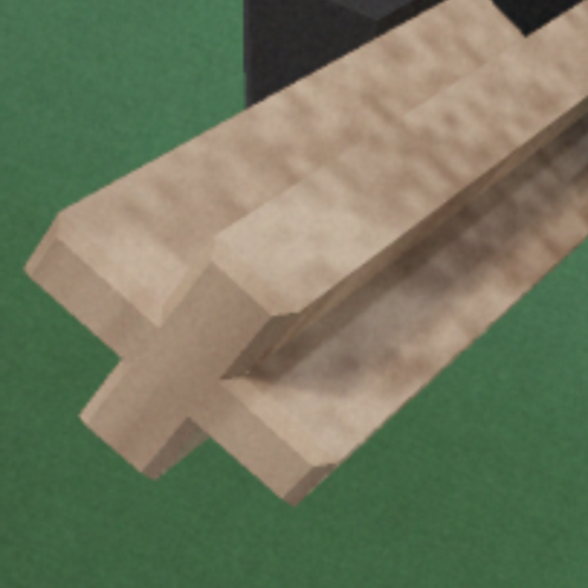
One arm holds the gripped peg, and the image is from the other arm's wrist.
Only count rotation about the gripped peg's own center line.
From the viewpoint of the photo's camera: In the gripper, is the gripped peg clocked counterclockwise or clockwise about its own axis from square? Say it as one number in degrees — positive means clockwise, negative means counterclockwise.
28.6
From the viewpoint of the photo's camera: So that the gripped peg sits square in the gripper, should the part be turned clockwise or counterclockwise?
counterclockwise
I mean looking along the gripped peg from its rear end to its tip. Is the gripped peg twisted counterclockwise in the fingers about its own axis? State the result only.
yes
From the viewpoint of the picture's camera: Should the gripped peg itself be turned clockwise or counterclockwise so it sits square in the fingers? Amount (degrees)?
counterclockwise, 28.6°
